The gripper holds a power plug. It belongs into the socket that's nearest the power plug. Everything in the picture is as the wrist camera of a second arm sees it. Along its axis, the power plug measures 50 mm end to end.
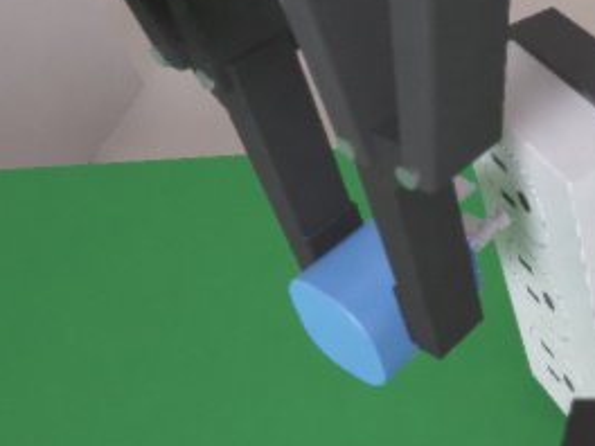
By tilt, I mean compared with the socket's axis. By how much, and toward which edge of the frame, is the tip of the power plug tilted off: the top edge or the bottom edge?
12° toward the top edge

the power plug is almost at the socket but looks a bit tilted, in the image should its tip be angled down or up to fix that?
its tip should be angled down.

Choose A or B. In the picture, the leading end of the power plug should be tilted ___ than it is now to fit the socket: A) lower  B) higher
A

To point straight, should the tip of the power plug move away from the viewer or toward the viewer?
toward

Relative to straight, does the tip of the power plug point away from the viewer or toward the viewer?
away
